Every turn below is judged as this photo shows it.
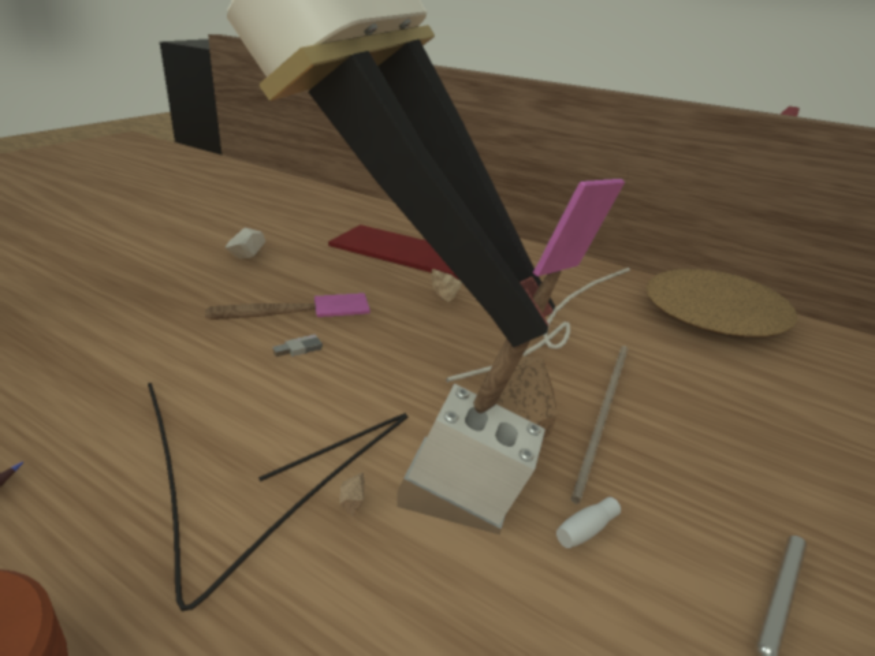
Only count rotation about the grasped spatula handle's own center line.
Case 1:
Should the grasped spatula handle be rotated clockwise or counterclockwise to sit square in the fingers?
counterclockwise
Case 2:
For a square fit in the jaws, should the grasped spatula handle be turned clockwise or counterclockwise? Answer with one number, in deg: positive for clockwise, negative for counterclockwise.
-27.3
